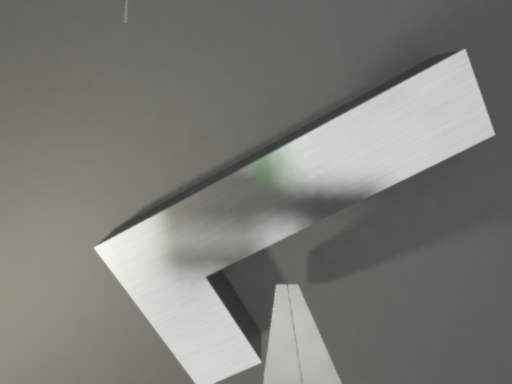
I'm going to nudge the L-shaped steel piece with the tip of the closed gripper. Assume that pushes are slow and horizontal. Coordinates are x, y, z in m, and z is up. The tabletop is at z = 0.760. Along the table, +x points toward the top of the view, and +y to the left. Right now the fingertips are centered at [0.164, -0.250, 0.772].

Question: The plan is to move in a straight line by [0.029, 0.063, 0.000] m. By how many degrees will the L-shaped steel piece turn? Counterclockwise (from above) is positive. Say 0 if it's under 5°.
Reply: -30

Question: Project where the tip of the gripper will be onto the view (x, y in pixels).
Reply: [122, 230]

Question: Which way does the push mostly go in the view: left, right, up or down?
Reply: left

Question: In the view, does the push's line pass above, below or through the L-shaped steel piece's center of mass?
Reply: Below it

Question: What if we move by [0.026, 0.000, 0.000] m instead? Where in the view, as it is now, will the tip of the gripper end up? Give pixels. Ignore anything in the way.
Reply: [288, 239]
